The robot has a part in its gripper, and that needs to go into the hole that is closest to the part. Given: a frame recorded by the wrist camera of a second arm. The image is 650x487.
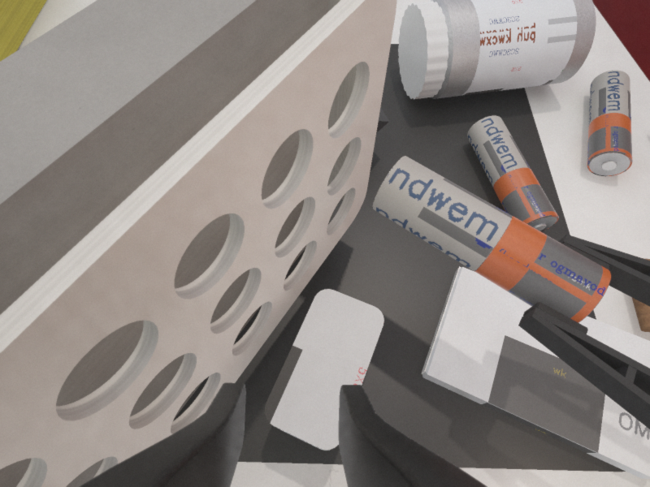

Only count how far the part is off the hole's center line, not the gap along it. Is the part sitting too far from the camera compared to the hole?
Yes
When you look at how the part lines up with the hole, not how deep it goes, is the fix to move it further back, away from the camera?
No
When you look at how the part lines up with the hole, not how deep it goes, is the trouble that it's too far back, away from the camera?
Yes
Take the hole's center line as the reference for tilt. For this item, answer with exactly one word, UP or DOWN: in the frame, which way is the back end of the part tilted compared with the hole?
DOWN
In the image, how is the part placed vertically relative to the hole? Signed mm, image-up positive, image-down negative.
+2.1 mm
